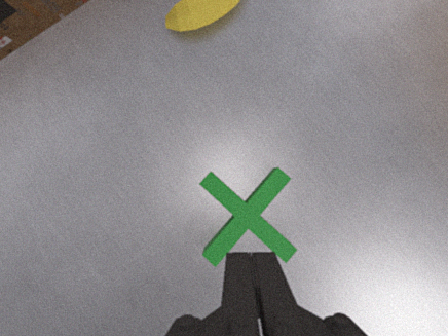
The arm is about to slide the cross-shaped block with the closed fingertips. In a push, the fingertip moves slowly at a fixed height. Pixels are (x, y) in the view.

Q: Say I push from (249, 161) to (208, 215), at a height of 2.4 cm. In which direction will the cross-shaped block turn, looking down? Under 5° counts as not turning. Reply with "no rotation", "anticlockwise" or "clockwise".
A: anticlockwise
